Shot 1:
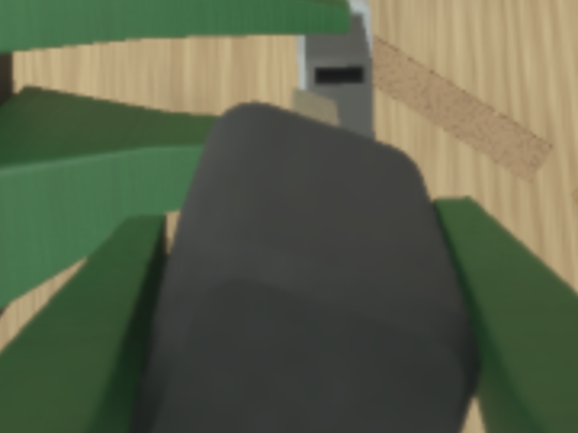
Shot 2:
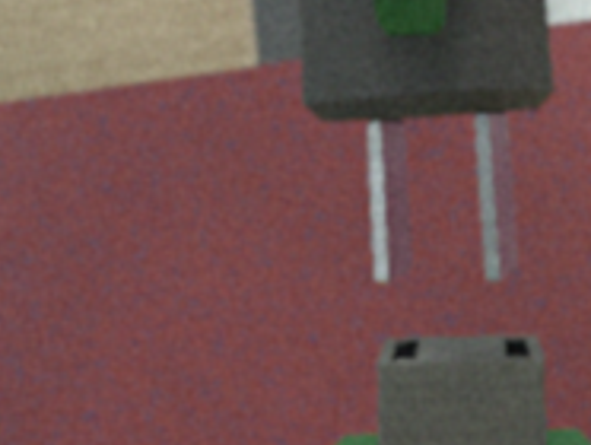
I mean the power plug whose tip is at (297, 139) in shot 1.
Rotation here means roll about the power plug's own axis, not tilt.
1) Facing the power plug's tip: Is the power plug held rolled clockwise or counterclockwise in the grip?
counterclockwise
